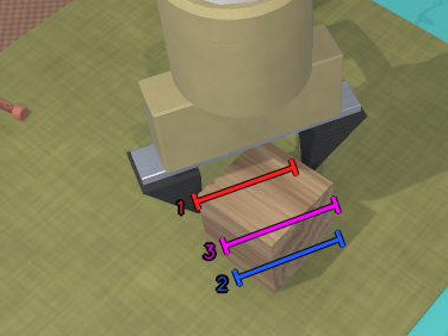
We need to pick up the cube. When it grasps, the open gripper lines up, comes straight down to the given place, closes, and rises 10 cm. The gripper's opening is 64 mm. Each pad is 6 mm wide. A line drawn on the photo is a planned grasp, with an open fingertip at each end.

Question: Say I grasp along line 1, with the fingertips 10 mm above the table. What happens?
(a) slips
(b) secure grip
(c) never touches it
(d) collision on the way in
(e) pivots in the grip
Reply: a
